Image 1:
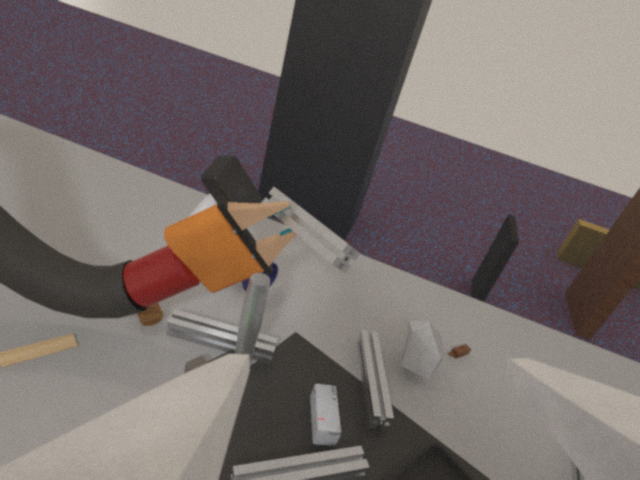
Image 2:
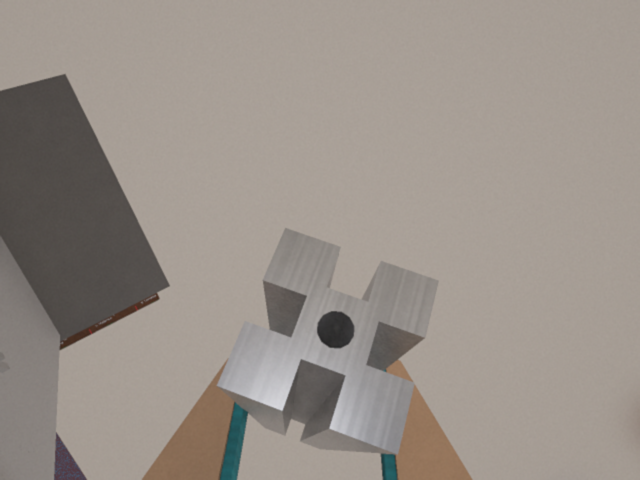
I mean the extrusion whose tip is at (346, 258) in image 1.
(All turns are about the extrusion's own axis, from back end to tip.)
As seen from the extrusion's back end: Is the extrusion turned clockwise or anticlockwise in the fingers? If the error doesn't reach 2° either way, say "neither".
clockwise
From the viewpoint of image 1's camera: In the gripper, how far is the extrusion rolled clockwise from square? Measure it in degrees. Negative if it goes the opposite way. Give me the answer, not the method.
-17.9
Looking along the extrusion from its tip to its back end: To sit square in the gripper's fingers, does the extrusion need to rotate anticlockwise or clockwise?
clockwise
